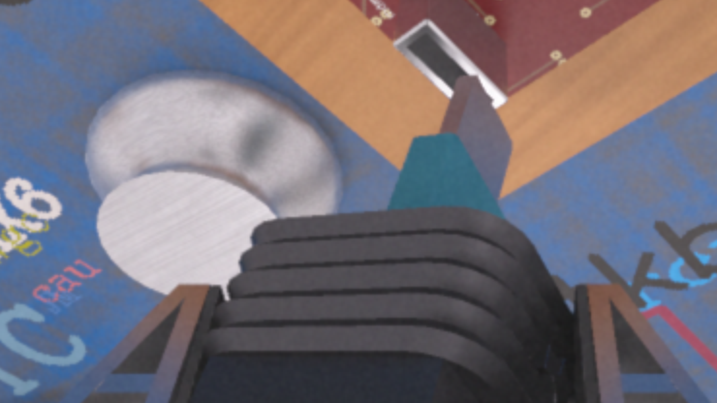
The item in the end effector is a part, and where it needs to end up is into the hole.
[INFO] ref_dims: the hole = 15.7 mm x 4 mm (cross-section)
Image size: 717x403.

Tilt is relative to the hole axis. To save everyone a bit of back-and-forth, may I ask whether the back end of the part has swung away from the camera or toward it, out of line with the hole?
Away

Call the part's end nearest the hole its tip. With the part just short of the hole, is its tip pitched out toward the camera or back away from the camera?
Out toward the camera

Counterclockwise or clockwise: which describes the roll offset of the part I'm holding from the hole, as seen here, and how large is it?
Clockwise, 18°.

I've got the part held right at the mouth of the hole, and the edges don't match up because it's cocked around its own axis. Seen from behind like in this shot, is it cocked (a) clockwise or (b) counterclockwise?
a

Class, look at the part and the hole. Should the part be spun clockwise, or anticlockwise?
anticlockwise

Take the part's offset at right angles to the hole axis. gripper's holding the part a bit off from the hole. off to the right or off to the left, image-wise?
to the right

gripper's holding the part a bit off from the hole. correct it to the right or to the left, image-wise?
to the left

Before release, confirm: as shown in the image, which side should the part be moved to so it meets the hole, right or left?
Left

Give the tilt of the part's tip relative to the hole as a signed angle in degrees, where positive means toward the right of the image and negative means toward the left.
+12°

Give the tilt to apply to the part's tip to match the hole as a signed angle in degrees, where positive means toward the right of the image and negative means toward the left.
-12°

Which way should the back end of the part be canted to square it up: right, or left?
It should be canted right.

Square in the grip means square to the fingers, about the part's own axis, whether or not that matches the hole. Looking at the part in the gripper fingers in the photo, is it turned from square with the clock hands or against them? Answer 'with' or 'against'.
against

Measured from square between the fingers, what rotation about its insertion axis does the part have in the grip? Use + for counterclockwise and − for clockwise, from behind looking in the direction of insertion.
22°
